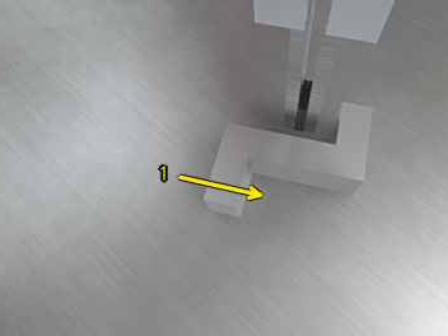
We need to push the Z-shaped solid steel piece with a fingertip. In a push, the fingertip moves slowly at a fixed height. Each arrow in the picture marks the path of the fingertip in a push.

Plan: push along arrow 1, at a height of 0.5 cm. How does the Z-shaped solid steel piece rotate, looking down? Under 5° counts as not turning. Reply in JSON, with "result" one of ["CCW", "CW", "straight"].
{"result": "CCW"}
